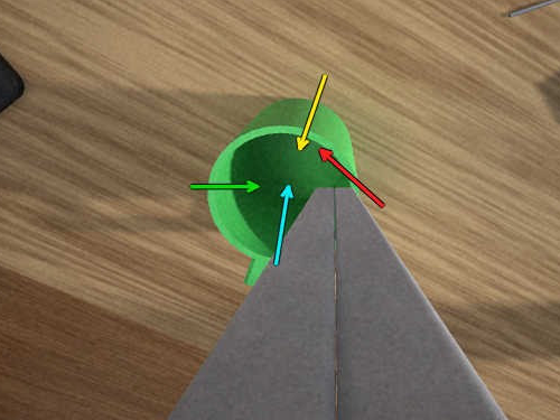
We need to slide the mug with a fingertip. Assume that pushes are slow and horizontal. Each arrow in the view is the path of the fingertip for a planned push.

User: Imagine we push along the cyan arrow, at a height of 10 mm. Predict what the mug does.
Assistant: It slides along with almost no turn.
